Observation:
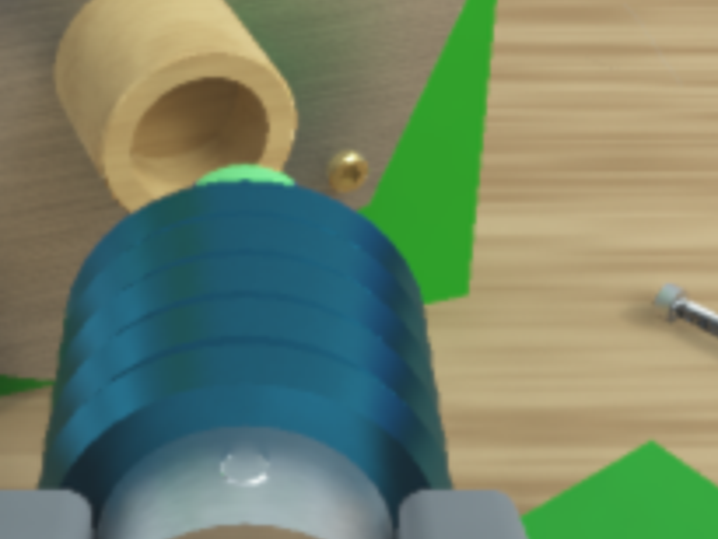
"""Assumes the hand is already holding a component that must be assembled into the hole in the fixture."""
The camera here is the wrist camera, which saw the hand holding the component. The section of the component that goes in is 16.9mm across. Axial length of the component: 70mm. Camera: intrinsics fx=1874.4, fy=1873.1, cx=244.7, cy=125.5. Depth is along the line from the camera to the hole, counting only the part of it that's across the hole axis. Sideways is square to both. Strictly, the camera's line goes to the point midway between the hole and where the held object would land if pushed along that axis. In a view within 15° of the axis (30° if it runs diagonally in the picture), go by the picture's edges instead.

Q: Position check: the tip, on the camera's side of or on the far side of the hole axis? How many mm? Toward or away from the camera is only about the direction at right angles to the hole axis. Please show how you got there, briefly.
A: Tip at (245, 226), hole at (200, 141)
Gap along the axis ≈ 15.9 mm
Pushed straight in, it lands at (200, 156)
Its miss has a component of 12.8 px away from the camera
Scale that way ≈ 6.56 px/mm
Offset = 12.8 / 6.56 = 2.0 mm
So: far side, 2.0 mm
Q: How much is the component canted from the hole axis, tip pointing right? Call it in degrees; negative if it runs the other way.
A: 15
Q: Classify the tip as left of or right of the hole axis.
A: left
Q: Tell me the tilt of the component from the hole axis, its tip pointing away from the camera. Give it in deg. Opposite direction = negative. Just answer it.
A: 14
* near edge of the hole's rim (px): (167, 91)
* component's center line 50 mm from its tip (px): (245, 497)
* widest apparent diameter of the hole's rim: 147 px
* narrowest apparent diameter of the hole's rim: 117 px
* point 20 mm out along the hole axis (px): (258, 230)
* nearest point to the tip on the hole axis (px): (245, 211)
